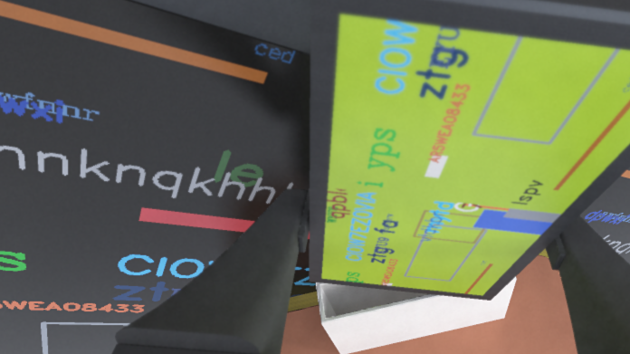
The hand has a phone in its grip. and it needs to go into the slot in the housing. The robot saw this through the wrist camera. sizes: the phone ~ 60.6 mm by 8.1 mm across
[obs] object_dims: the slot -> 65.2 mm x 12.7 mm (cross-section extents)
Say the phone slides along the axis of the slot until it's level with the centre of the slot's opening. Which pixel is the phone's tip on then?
(401, 289)
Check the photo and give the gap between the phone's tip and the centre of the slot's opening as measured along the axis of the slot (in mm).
7 mm
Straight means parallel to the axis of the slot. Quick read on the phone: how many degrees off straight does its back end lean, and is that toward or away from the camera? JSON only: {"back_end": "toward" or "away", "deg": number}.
{"back_end": "toward", "deg": 5}
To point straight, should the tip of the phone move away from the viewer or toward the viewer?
toward
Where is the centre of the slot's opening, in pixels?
(412, 280)
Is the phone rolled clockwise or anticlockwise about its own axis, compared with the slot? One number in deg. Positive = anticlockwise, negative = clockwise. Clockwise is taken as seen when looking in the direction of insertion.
-15
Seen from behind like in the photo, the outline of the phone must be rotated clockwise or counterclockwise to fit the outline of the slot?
counterclockwise
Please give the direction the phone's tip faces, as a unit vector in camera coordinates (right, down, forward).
[-0.08, 0.49, 0.87]
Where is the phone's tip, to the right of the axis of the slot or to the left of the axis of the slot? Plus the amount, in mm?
Left, 4 mm
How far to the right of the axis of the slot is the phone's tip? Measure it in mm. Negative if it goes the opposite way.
-4
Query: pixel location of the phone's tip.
(400, 280)
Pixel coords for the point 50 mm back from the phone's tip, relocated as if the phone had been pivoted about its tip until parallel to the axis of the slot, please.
(385, 196)
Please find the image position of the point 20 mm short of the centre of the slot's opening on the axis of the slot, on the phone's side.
(409, 253)
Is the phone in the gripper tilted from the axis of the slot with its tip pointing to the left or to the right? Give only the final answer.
Left
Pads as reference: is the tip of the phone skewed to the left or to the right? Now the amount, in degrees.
Left, 5 degrees
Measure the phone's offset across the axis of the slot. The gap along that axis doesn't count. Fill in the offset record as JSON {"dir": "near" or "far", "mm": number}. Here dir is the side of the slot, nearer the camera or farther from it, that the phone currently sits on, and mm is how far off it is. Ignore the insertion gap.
{"dir": "near", "mm": 3}
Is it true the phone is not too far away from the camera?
Yes
